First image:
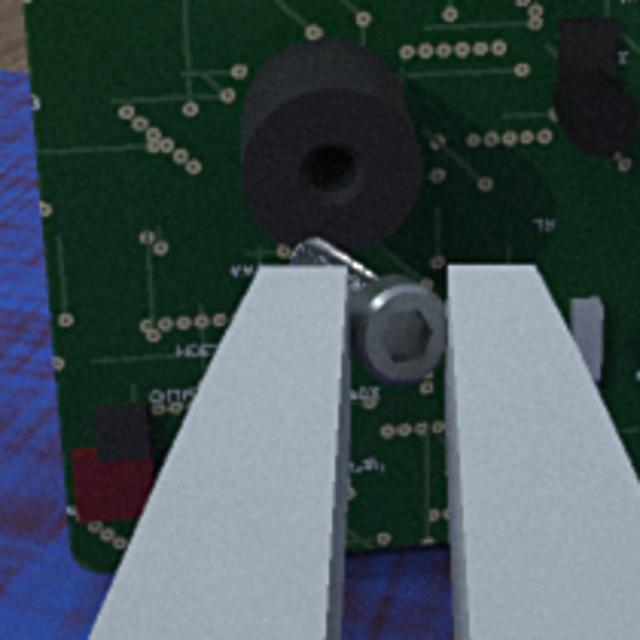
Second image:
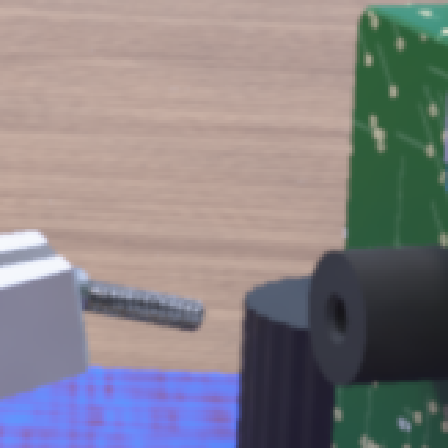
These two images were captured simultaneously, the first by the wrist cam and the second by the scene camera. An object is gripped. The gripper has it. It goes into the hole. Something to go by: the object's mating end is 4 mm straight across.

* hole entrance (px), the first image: [332, 173]
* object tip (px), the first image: [313, 263]
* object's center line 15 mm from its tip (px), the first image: [371, 308]
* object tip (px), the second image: [194, 315]
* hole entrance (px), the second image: [336, 318]
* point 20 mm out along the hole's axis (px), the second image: [184, 326]
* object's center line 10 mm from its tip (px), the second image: [131, 303]
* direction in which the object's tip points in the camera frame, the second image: [0.84, 0.17, 0.52]
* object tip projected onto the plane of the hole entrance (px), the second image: [328, 308]
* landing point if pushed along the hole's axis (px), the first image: [305, 169]
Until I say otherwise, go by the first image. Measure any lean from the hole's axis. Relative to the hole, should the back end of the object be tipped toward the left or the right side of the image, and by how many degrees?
Toward the left side, 15 degrees
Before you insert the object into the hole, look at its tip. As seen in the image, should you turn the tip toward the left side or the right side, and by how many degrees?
The right side, 15 degrees
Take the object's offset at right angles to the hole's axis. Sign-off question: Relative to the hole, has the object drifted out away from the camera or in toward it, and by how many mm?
In toward the camera, 0.8 mm
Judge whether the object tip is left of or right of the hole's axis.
left
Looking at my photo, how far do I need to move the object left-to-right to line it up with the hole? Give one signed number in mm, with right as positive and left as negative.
+2.4 mm
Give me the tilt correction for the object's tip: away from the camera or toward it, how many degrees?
Toward the camera, 15°
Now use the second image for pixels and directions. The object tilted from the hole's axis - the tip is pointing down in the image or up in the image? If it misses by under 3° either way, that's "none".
down
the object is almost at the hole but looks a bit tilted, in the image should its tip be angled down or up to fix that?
its tip should be angled up.
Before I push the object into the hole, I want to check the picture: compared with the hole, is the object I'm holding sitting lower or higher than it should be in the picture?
higher
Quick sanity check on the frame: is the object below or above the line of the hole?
Above
